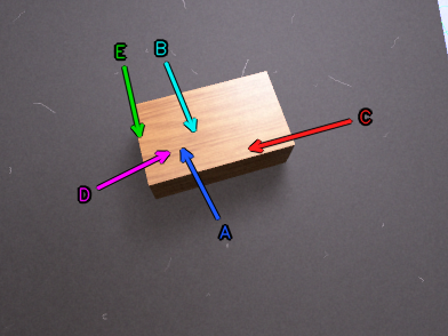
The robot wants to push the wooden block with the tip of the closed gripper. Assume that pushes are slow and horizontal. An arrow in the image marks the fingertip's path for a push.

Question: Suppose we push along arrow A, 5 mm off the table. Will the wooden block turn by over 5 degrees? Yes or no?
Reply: Yes
